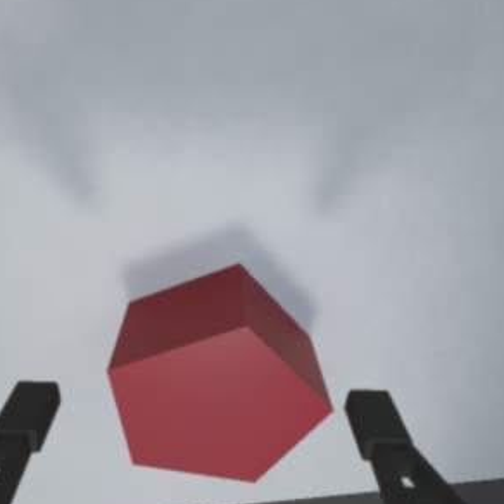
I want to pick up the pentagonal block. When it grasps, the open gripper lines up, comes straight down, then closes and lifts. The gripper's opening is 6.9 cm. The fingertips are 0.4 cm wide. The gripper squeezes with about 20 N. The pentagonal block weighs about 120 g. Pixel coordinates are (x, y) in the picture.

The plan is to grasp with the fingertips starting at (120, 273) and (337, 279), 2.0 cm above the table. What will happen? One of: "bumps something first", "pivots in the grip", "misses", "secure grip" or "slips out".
misses
